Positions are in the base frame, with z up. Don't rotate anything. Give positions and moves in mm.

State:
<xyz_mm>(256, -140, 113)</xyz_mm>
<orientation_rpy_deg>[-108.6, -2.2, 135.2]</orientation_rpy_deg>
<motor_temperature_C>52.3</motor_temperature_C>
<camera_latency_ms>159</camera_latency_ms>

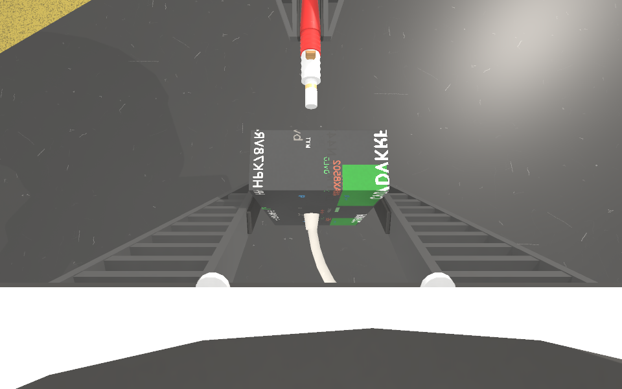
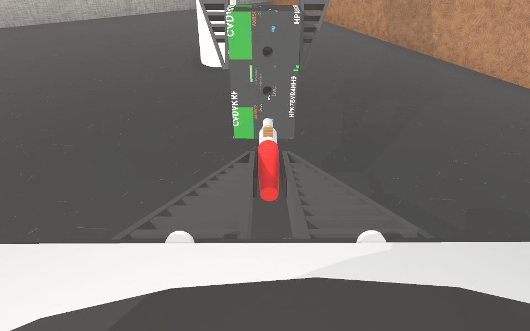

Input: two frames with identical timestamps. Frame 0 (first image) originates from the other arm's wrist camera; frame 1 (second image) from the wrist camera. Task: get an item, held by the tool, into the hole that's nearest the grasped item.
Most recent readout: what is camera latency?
159 ms
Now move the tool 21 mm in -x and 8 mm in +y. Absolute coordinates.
(235, -132, 113)
